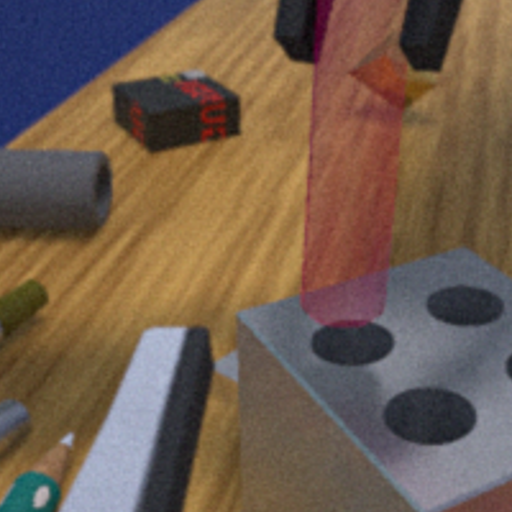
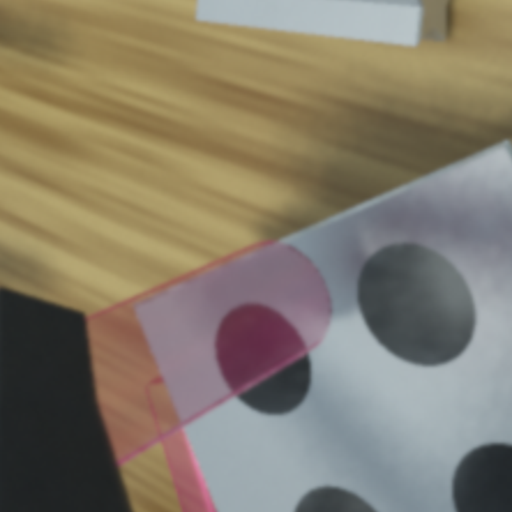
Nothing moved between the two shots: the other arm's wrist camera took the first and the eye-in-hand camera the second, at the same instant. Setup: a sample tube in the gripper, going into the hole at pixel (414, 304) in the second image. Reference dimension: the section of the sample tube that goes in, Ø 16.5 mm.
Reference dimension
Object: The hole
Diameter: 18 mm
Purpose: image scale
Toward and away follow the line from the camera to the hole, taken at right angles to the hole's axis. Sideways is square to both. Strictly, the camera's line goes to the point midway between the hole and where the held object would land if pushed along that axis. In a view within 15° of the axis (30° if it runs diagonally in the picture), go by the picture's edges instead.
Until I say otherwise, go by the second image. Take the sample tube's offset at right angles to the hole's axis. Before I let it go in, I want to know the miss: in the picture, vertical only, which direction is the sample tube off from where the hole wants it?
Up

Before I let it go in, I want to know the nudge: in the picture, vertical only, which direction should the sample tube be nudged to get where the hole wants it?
Down

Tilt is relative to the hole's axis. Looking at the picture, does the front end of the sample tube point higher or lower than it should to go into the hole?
higher

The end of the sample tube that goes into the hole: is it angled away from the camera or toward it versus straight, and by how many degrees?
Toward the camera, 3°

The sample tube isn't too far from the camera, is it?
Yes, it is.
